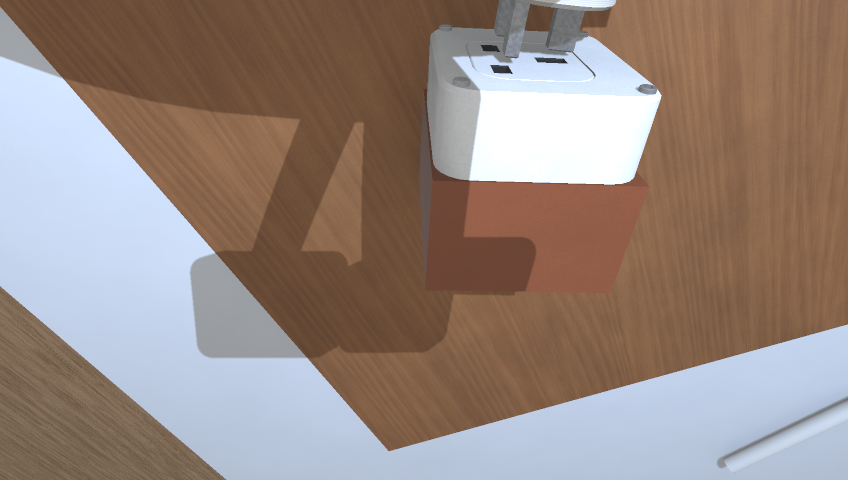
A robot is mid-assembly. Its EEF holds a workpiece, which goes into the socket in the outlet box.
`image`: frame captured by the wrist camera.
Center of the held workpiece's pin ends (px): (535, 47)
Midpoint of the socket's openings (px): (526, 59)
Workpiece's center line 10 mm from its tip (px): (543, 12)
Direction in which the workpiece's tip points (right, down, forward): [-0.10, 0.79, 0.60]
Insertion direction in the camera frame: [-0.05, 0.81, 0.58]
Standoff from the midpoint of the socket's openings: 2.1 mm
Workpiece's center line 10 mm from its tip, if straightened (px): (541, 12)
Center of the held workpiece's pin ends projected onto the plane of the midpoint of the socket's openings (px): (534, 54)

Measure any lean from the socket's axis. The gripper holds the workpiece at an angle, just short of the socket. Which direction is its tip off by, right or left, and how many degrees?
Left, 3 degrees

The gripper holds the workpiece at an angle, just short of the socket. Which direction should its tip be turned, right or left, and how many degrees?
Right, 3 degrees

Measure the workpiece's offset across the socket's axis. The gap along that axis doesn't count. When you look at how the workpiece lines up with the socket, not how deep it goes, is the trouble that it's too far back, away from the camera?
Yes

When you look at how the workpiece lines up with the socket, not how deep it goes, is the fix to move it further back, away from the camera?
No

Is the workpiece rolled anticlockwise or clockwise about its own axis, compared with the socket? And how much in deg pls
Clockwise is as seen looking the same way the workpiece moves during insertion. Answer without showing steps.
Clockwise, 2 degrees
